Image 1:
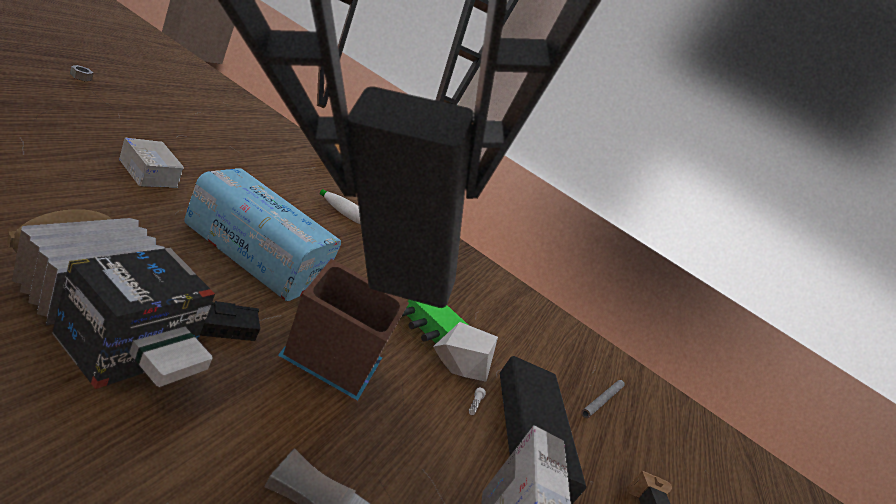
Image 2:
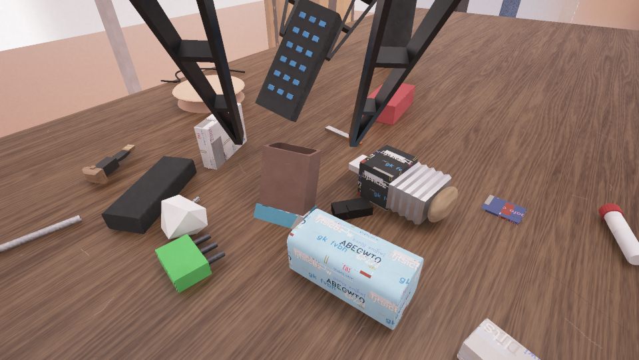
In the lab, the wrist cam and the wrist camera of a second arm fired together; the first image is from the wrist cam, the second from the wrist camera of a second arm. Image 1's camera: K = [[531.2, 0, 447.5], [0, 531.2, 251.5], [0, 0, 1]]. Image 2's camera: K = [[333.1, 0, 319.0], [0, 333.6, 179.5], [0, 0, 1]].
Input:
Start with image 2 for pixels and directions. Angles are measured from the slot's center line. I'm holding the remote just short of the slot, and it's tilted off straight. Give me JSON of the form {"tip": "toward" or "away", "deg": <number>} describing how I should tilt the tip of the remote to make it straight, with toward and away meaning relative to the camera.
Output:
{"tip": "away", "deg": 5}
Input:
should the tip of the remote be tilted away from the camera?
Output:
yes
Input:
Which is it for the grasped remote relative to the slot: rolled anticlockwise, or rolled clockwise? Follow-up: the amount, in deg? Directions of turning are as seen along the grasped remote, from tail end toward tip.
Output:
Anticlockwise, 6 deg
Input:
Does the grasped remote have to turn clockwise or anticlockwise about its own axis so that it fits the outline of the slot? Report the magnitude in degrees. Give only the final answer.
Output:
Clockwise, 6 deg
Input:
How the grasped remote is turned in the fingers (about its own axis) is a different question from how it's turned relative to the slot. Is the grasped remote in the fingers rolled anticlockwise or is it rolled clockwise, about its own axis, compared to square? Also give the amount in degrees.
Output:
Clockwise, 18 deg
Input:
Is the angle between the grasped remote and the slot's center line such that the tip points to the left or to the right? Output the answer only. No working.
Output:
Left
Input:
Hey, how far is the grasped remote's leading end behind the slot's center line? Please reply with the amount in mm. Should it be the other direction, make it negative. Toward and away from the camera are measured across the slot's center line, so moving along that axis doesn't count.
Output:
7.5
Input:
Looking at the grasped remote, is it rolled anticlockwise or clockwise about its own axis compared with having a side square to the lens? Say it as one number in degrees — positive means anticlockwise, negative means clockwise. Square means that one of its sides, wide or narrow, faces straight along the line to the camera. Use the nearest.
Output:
-20
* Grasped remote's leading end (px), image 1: (412, 281)
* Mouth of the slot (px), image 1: (357, 298)
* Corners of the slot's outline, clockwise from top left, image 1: (333, 263), (402, 303), (384, 335), (309, 292)
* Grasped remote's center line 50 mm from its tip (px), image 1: (411, 203)
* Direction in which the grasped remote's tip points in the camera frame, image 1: [-0.05, 0.60, 0.80]
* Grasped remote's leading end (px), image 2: (275, 112)
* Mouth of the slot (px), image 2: (292, 148)
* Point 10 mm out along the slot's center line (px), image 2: (293, 136)
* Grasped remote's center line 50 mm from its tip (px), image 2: (300, 56)
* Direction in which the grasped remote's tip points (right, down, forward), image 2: [-0.43, 0.88, 0.17]
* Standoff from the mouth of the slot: 27.1 mm
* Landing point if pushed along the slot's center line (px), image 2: (273, 144)
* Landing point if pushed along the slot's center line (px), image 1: (393, 317)
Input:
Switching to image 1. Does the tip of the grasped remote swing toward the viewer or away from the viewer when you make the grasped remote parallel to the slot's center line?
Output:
Toward
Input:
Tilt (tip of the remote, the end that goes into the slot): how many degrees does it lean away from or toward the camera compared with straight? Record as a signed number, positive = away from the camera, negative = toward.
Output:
12°
